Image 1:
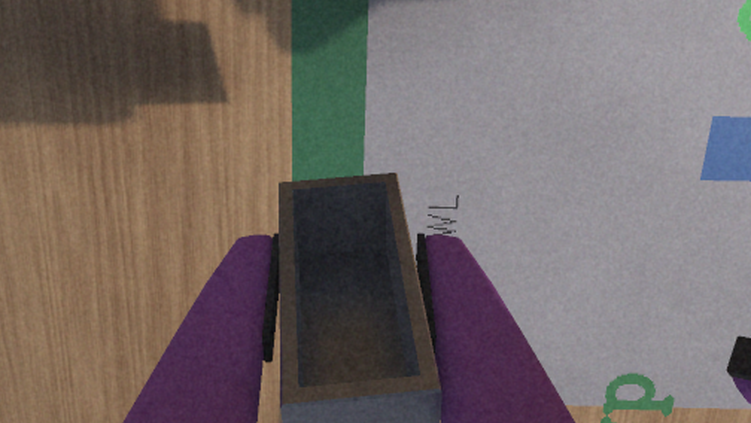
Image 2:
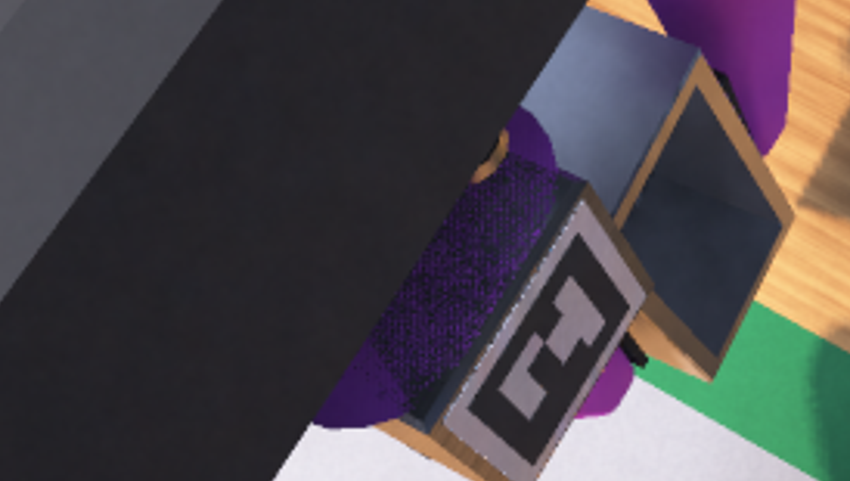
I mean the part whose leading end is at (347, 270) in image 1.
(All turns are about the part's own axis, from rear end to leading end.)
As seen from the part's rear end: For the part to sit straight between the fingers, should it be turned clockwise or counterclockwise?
Counterclockwise
